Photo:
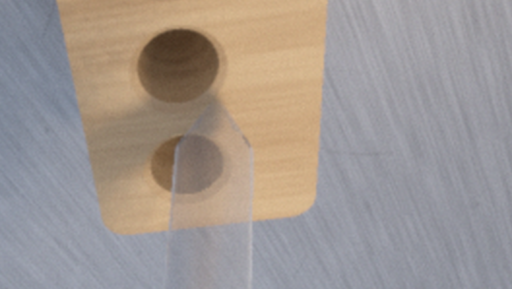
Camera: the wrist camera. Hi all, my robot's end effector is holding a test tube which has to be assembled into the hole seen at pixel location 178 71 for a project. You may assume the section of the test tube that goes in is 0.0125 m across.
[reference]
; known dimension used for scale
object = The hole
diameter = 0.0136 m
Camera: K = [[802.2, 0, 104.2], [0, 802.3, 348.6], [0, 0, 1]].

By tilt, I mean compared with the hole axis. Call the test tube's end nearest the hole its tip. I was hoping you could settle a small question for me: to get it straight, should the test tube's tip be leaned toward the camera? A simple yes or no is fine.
No
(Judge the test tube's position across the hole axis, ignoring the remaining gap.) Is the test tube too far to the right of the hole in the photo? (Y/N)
Y
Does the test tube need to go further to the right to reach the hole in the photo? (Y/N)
N
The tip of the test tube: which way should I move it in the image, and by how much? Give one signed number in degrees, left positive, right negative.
7°
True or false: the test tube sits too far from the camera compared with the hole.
True
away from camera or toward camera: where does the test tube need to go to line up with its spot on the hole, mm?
toward camera, 6.9 mm
